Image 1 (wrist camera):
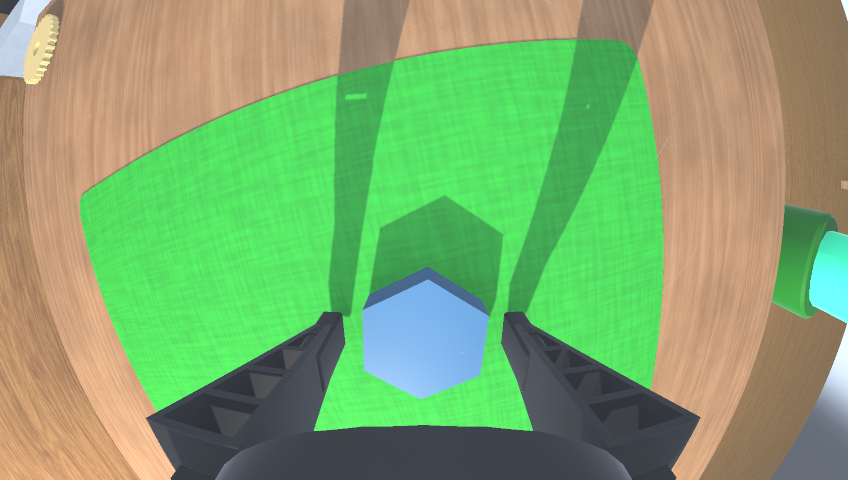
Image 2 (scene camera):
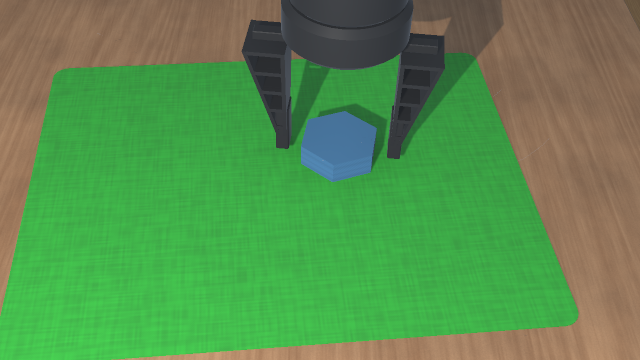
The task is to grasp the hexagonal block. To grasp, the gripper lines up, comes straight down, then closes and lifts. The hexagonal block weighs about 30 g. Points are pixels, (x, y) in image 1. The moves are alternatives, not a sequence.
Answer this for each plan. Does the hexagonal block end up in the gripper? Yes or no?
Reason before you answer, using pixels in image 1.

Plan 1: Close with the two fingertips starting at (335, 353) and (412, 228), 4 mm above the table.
Way in: clear.
The fingers overlap it by 12 mm from their tips.
They meet a corner or a slope.
That's too steep for friction to hold.
Answer: No

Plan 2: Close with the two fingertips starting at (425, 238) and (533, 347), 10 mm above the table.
Way in: clear.
The fingers overlap it by 6 mm from their tips.
They only catch its edge, so the first finger pushes it aside.
Answer: No
